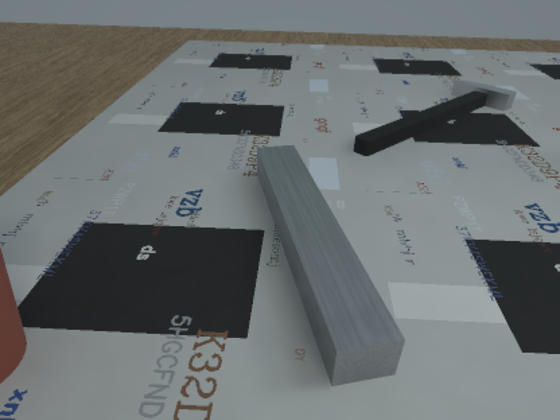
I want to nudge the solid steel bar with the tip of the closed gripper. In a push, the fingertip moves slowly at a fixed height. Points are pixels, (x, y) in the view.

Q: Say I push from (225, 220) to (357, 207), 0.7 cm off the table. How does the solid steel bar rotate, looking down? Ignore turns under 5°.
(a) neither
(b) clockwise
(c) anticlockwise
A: b
